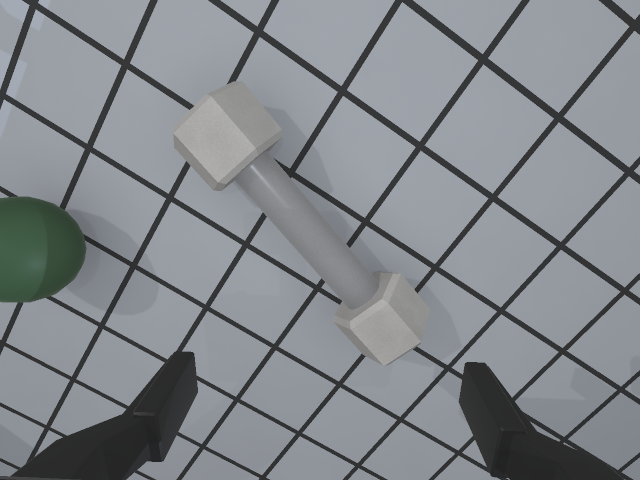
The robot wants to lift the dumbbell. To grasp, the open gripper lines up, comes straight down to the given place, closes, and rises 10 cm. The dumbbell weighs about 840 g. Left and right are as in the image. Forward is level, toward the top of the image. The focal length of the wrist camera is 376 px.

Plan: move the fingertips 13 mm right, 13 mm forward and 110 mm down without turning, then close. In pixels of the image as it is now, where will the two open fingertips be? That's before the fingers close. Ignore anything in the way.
[284, 229] and [423, 233]

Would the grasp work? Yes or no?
No

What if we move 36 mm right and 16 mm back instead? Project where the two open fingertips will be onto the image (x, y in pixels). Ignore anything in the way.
[317, 419] and [575, 430]

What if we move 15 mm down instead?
[212, 344] and [446, 352]

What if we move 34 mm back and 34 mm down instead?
[233, 388] and [425, 396]

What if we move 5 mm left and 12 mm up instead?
[164, 399] and [456, 411]
